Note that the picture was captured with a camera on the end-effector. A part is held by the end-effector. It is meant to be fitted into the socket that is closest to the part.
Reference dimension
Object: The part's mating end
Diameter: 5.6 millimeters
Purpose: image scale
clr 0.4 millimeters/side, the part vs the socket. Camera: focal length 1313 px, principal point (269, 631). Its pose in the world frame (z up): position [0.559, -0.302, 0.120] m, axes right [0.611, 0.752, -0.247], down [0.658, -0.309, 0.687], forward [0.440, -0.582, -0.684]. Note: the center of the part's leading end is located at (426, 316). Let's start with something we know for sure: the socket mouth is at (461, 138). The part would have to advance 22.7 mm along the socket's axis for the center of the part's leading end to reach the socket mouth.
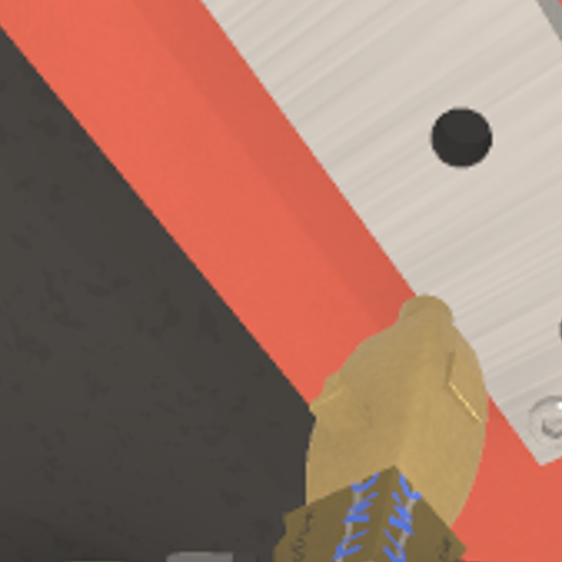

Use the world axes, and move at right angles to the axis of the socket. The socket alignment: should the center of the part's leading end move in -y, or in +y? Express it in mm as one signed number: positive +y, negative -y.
4.9
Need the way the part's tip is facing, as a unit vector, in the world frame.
[-0.08, 0.03, -1.00]
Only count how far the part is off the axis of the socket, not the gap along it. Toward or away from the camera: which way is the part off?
Away from the camera
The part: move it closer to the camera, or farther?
Closer
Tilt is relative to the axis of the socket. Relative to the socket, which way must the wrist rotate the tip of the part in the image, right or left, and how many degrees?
Right, 3 degrees
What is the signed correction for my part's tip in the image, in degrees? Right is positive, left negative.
3°
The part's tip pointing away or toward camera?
toward
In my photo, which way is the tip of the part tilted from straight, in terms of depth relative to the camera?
Toward the camera
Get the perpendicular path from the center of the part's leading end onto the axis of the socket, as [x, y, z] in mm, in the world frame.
[-7.1, 4.9, 0.0]
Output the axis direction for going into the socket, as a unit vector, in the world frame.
[0.00, 0.00, -1.00]
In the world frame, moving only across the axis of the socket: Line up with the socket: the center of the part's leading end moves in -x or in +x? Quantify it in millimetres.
7.1 mm -x
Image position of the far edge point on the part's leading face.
(419, 338)
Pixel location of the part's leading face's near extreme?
(433, 294)
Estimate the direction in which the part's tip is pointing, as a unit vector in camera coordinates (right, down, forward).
[0.22, -0.75, 0.63]
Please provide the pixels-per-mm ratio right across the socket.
9.2
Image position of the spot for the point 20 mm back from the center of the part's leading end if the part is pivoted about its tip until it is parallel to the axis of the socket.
(390, 431)
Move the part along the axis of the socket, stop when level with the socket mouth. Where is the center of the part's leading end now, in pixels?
(459, 212)
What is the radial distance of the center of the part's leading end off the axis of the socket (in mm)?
8.6
